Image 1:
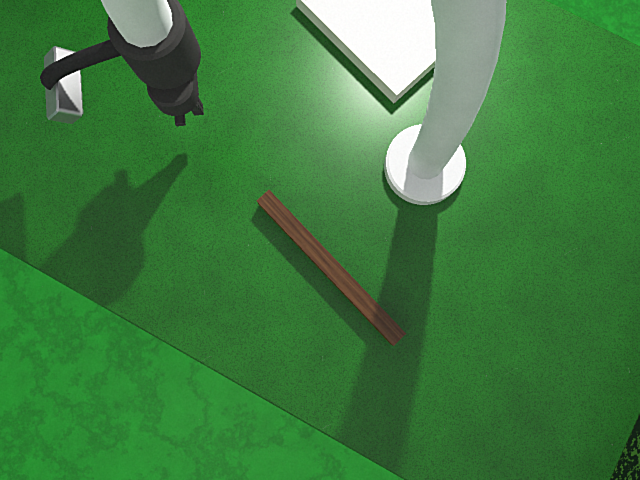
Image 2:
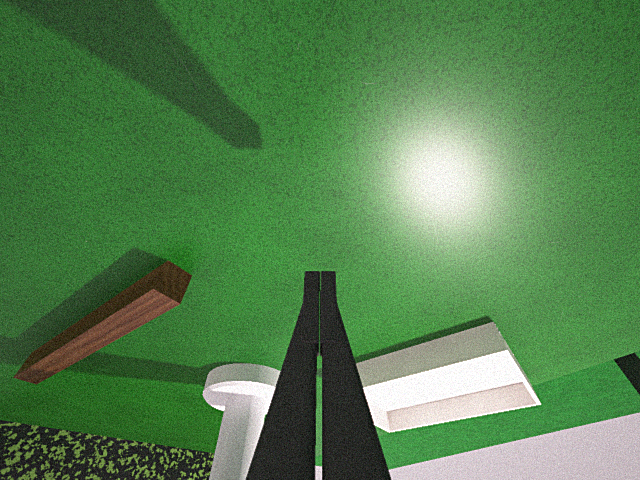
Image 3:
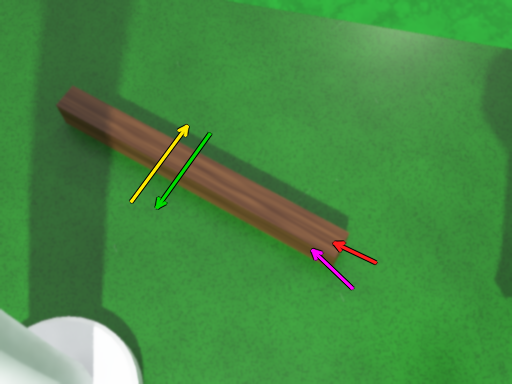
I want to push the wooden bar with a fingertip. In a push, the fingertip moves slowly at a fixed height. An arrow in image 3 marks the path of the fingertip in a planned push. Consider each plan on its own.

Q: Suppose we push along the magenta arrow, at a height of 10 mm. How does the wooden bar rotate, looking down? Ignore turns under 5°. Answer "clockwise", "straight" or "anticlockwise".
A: straight

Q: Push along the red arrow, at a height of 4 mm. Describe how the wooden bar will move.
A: It slides along with almost no turn.
